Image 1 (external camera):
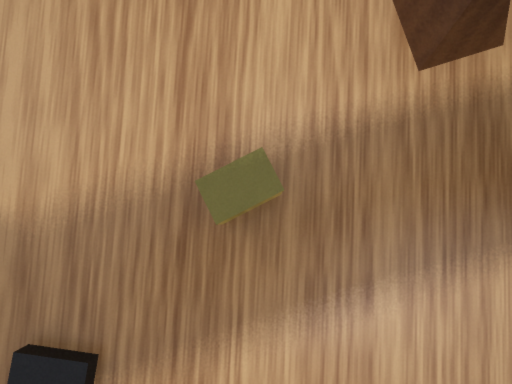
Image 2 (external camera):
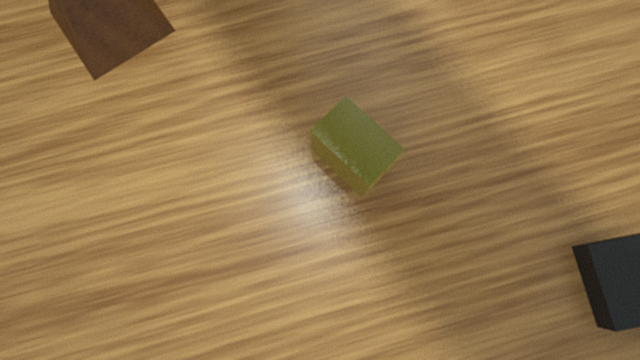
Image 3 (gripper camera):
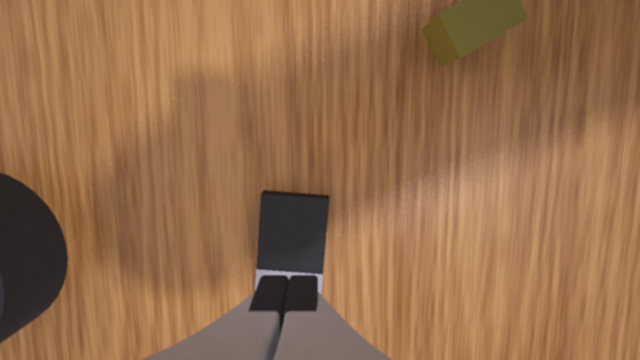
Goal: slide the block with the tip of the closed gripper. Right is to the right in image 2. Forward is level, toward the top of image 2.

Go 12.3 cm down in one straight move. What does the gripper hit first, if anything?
The paintbrush
